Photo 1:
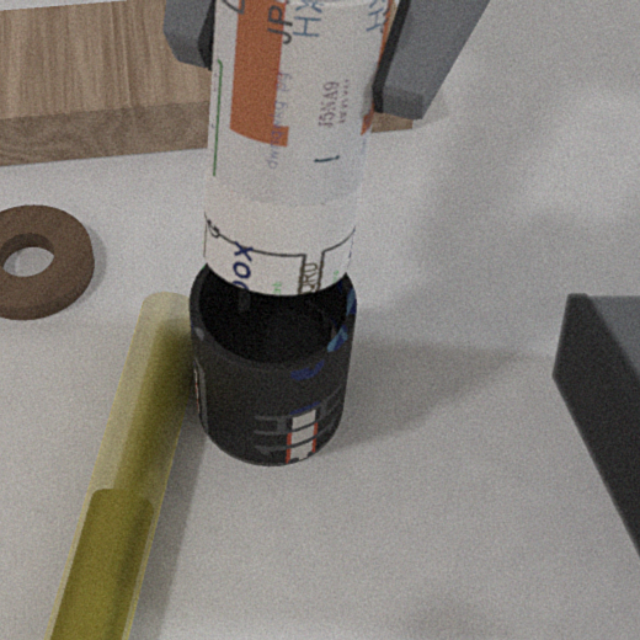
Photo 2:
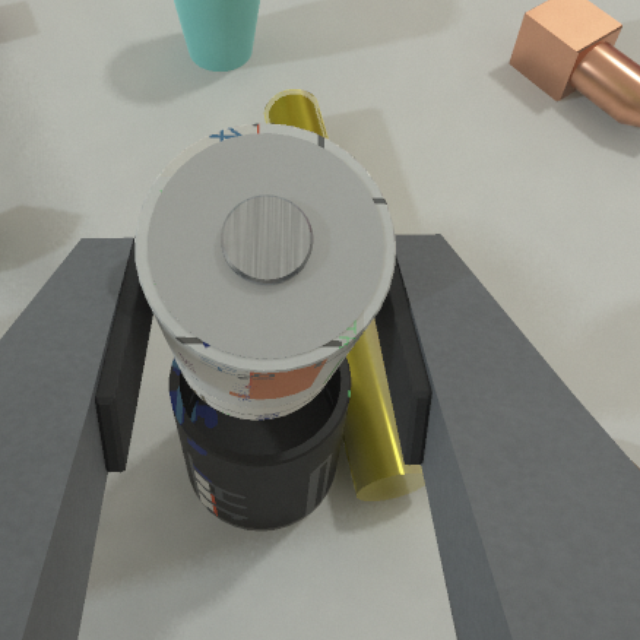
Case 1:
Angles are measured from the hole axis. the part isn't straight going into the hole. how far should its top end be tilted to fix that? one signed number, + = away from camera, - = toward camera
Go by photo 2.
+18°
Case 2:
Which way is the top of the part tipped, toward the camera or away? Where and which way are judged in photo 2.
toward
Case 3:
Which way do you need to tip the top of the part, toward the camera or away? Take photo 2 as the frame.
away
